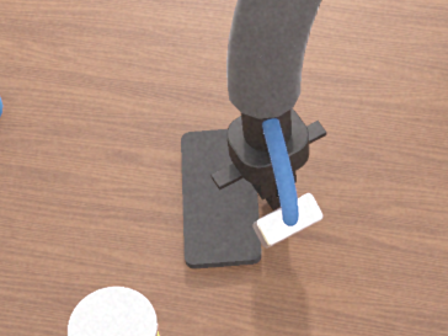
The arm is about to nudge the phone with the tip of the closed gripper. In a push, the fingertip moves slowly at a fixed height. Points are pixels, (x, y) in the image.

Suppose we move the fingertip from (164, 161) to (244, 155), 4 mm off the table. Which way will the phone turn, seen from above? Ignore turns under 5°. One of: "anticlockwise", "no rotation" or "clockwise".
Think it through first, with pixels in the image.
In the image, it goes mostly right.
The center of mass is at (220, 196).
The push's line passes above the center of mass.
Pushing right, above the center of mass, turns it clockwise.
Answer: clockwise
